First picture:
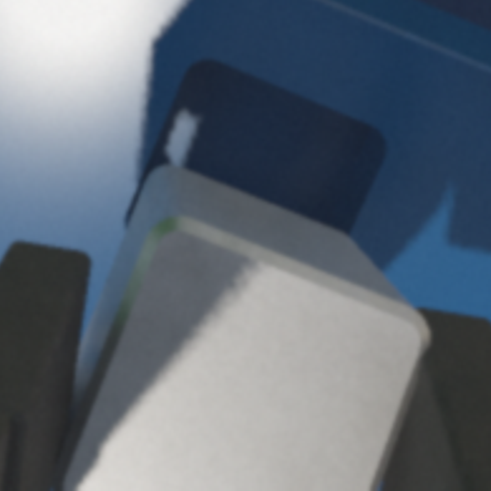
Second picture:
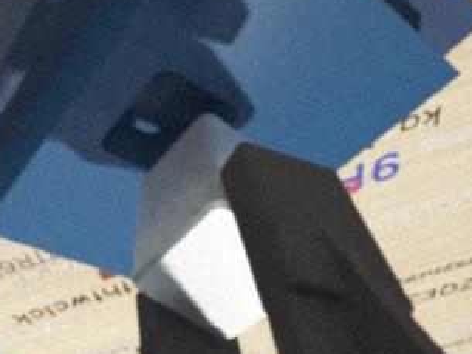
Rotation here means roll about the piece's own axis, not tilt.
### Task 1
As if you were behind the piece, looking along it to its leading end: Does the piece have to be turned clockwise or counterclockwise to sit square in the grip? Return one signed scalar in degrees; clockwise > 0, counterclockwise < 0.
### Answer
-13
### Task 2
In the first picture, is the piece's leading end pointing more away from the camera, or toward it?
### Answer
away
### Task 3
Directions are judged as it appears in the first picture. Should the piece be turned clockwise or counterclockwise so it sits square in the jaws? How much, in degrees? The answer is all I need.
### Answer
13° counterclockwise
